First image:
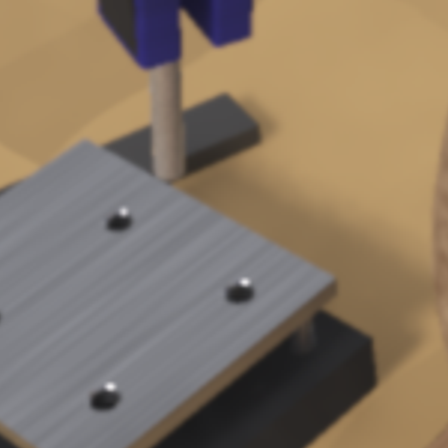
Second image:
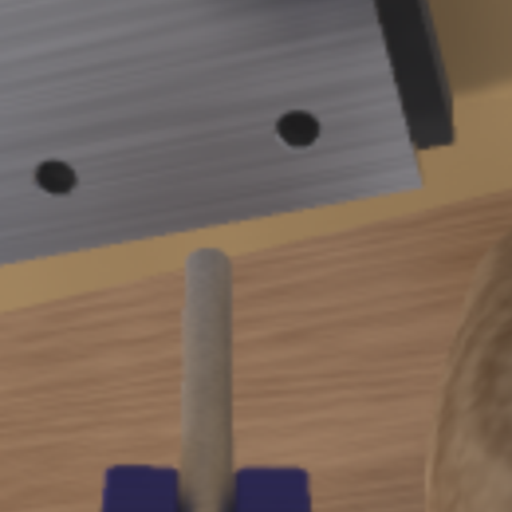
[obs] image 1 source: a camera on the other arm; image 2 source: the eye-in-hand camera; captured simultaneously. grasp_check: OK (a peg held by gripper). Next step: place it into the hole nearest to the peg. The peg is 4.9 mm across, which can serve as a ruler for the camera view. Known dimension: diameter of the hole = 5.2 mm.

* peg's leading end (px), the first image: [169, 170]
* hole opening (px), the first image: [239, 292]
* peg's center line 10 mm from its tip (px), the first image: [167, 121]
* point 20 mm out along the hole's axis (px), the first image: [222, 204]
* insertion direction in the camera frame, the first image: [0.10, 0.67, 0.73]
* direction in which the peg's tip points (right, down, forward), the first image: [-0.04, 0.65, 0.76]
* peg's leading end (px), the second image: [208, 265]
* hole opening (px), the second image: [298, 131]
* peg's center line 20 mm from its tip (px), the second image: [207, 405]
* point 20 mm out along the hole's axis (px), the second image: [287, 220]
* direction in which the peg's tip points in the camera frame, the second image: [0.02, -0.57, 0.82]
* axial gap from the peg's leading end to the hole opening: 31 mm
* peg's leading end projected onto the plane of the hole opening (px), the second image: [236, 122]
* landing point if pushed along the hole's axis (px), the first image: [199, 308]

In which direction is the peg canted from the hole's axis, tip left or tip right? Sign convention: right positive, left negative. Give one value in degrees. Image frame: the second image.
-7

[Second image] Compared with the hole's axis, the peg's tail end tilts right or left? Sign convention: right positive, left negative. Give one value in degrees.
7

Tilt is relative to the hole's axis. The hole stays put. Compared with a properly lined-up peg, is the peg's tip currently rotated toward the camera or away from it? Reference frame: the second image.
The tip is rotated 6° toward the camera.

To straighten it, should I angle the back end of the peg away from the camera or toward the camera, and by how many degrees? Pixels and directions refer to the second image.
Toward the camera, 6 degrees

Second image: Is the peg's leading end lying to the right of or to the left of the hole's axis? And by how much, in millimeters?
8 mm left

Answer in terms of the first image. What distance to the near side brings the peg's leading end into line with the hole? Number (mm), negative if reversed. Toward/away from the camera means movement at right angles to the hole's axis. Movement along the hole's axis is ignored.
-2

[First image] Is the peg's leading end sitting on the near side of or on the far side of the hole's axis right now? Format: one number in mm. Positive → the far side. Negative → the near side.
-2
